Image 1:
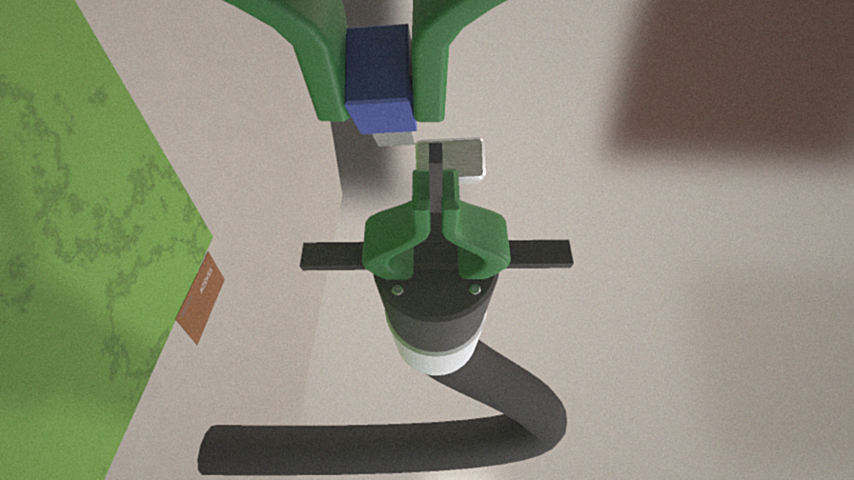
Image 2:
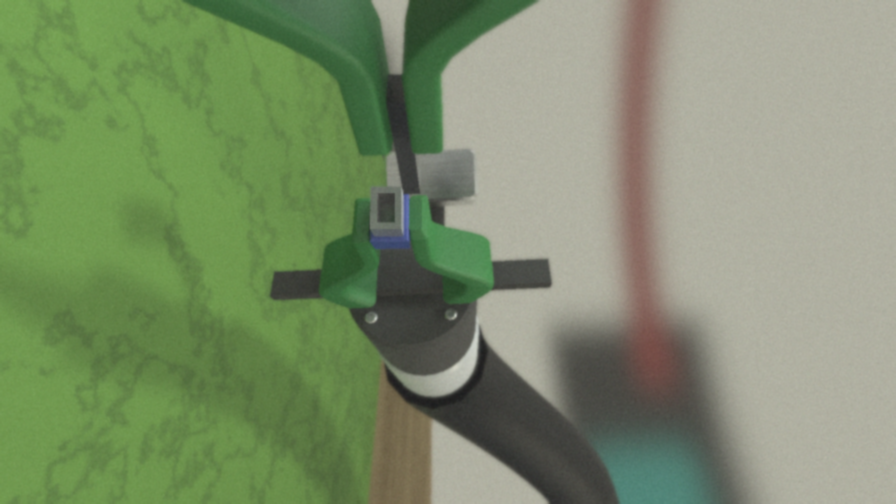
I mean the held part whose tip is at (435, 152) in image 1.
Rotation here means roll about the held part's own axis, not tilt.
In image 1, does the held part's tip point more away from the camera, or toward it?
Toward

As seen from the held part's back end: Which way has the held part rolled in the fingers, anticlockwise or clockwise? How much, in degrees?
0 degrees
